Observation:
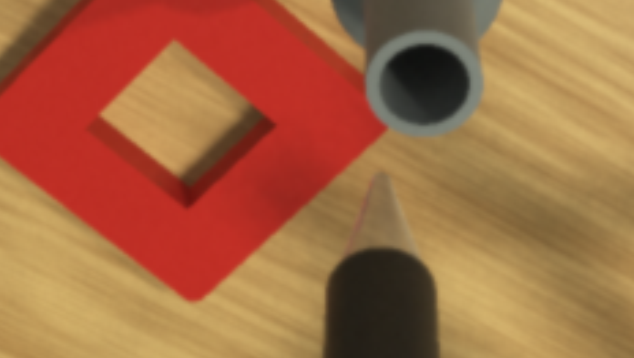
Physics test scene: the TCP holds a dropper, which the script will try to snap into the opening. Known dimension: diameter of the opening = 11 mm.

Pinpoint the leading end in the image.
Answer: [381, 179]

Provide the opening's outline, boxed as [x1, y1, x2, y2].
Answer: [379, 43, 469, 125]

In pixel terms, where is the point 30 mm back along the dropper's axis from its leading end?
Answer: [381, 327]

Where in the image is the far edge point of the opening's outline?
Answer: [426, 125]

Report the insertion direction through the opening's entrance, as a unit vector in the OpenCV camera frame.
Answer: [-0.01, -0.52, 0.85]

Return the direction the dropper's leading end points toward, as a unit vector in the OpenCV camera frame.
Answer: [0.00, -0.53, 0.85]

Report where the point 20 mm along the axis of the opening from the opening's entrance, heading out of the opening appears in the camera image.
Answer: [430, 165]

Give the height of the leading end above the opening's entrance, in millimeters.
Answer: 15 mm

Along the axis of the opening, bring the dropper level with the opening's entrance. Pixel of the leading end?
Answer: [379, 118]

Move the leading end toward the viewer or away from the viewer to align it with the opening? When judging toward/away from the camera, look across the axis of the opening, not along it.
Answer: Toward

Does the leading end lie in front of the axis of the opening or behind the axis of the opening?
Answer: Behind

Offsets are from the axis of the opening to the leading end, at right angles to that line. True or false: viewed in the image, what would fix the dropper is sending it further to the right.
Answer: True

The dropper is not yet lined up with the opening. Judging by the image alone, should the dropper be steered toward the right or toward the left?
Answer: Toward the right

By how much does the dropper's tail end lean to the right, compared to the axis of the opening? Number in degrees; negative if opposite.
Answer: -1
